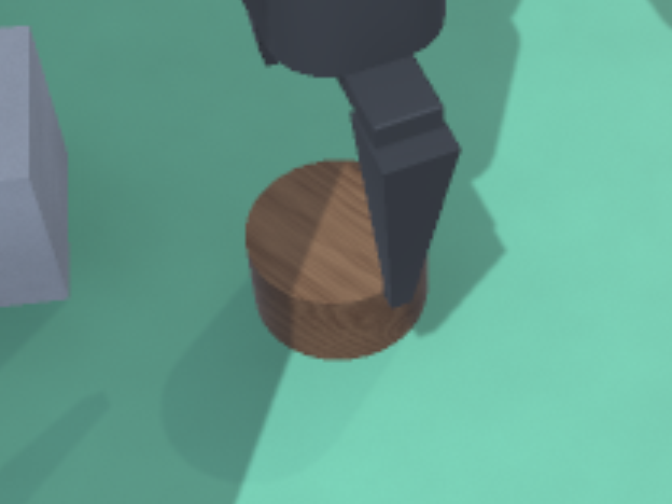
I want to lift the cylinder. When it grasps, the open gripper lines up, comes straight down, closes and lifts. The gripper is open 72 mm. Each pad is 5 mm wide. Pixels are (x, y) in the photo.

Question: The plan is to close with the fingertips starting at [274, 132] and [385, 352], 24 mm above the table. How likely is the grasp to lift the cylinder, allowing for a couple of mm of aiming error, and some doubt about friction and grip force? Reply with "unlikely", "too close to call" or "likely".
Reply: too close to call
